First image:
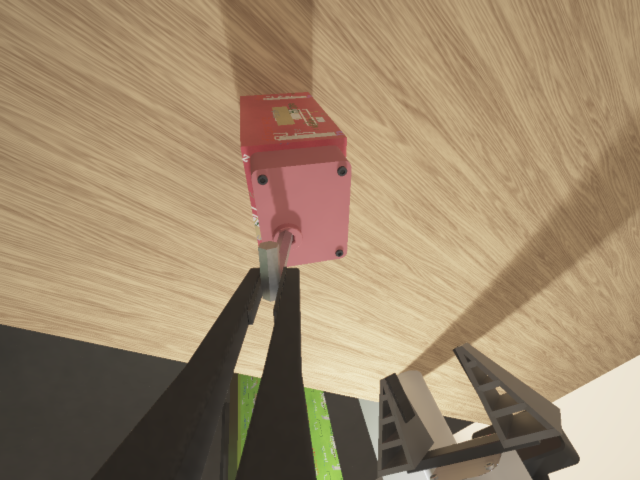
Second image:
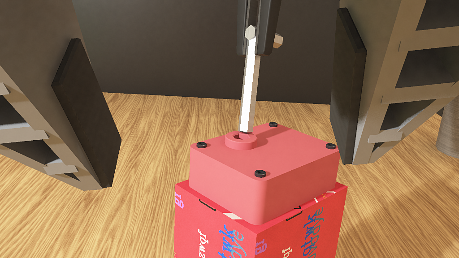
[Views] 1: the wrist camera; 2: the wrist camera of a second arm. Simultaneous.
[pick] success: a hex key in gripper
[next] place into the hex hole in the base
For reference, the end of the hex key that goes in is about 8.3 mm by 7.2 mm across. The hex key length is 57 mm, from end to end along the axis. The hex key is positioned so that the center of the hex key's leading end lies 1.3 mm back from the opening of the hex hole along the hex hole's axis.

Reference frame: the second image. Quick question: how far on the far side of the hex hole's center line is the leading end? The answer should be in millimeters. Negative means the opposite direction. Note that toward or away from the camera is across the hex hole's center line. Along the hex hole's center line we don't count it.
3

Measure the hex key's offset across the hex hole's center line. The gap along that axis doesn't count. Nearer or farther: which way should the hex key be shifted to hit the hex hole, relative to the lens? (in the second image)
Nearer

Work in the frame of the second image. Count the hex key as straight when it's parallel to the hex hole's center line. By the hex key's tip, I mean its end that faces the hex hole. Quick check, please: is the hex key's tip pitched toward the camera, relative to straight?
Yes

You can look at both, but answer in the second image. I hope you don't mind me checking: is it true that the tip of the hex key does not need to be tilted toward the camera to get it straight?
Yes

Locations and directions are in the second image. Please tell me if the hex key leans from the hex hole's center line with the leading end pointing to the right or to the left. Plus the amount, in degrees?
1° left

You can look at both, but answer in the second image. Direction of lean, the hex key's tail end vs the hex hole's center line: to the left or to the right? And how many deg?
1° right
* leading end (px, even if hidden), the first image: x=286, y=236
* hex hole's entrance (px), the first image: x=288, y=239
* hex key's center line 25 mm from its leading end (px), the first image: x=280, y=255
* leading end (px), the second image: x=245, y=132
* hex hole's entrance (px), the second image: x=241, y=136
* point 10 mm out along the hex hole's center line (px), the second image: x=242, y=118
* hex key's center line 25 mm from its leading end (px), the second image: x=249, y=86
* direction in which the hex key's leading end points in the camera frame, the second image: [-0.10, 0.99, 0.03]
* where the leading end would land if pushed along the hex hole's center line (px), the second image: x=245, y=134
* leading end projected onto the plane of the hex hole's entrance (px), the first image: x=285, y=234

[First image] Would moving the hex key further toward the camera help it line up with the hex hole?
No

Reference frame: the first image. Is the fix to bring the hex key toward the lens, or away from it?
Away from the lens, 4 mm.
